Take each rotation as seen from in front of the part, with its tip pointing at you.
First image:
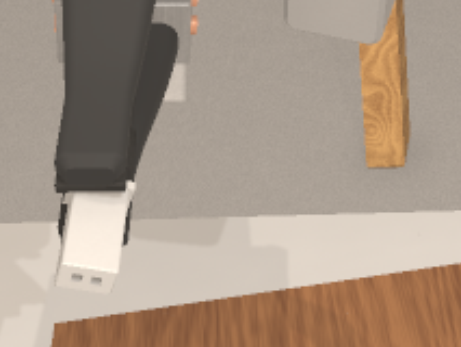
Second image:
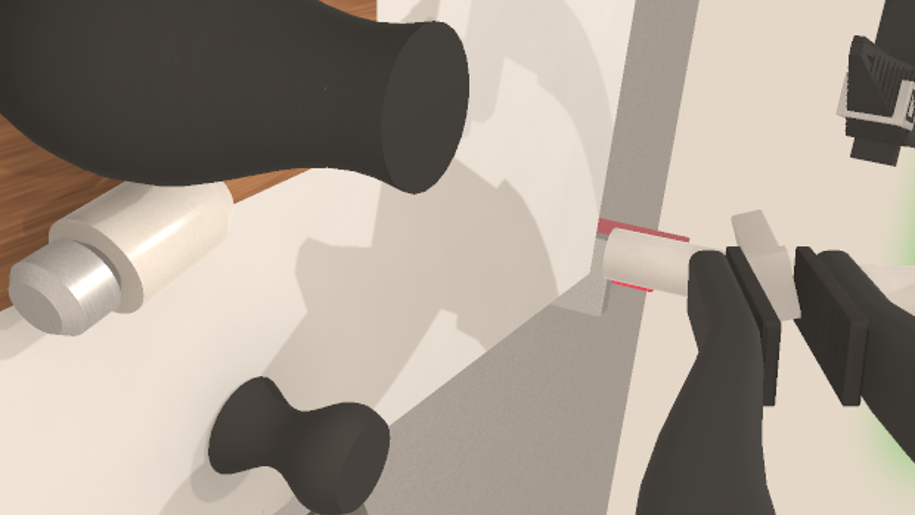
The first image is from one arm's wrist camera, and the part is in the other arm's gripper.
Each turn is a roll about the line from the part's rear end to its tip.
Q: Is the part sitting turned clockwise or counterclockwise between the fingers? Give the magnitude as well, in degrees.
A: clockwise, 15°
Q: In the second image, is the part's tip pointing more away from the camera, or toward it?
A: away
